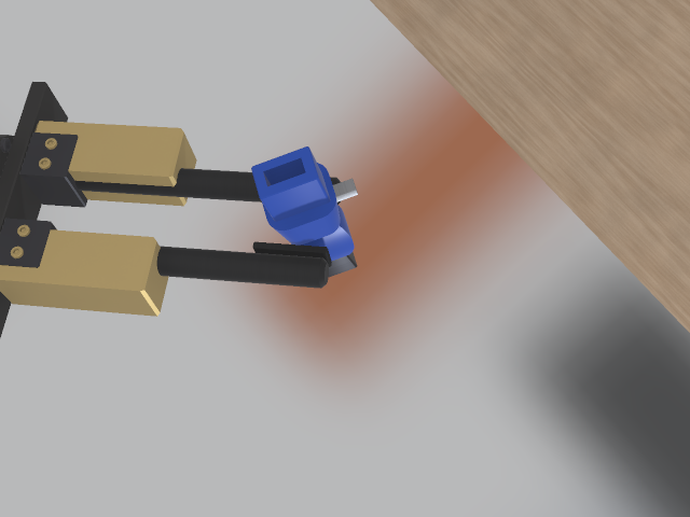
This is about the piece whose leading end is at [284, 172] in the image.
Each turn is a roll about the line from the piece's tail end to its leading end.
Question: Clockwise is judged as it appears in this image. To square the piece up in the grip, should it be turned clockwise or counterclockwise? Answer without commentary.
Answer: clockwise

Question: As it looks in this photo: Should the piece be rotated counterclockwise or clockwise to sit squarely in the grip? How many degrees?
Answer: clockwise, 23.6 degrees

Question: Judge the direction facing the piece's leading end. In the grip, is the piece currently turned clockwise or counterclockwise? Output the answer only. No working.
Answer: counterclockwise

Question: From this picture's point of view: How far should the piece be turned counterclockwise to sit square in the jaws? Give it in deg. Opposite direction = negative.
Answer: -23.6

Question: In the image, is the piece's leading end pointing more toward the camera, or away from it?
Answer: toward
